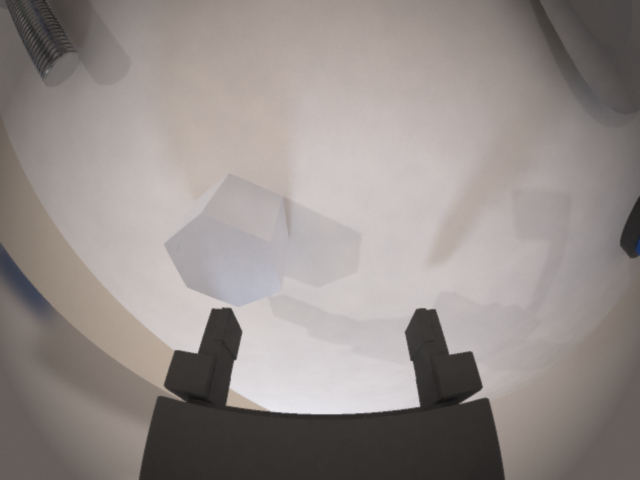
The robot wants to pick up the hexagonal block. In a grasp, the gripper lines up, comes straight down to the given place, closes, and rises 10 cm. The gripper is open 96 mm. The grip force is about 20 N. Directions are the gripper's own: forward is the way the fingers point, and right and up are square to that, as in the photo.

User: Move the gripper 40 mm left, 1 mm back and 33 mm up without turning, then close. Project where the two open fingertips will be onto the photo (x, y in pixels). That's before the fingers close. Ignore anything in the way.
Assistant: (153, 278) and (342, 285)

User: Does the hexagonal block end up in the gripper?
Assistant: Yes.

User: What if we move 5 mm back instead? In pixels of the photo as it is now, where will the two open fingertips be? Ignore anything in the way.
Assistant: (236, 327) and (412, 328)

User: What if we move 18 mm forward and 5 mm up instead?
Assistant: (242, 290) and (405, 290)
